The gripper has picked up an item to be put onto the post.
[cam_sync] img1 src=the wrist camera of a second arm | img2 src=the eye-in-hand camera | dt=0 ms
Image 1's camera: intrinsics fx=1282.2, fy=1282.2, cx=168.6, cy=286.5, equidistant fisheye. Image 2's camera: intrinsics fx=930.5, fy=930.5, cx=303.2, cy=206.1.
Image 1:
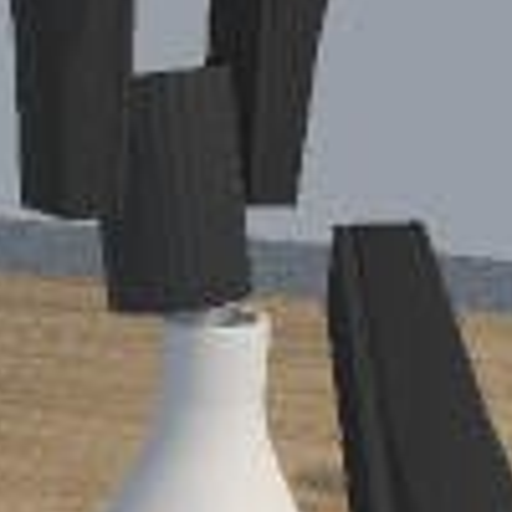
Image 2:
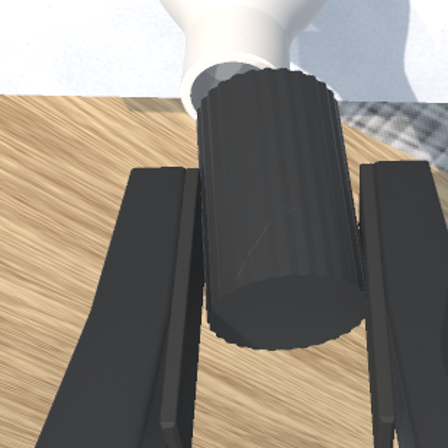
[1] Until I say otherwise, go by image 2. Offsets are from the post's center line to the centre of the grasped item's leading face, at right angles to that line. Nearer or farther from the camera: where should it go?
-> nearer

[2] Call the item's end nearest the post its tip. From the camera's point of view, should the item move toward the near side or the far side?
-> Toward the near side.

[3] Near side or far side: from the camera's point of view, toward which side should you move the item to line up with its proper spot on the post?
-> Near side

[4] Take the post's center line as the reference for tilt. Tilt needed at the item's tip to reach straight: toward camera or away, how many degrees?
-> Away, 8.8°

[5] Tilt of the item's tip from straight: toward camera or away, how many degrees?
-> Toward, 8.8°

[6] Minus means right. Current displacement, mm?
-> -4.5 mm

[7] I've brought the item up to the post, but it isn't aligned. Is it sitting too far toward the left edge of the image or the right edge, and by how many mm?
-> The right edge, 4.5 mm

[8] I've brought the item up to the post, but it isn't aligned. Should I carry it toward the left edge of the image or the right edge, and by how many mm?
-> The left edge, 4.5 mm

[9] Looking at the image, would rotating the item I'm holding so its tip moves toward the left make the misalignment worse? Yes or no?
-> Yes

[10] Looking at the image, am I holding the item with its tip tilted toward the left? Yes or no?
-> Yes

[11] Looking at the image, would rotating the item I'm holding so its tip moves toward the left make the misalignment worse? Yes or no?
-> Yes
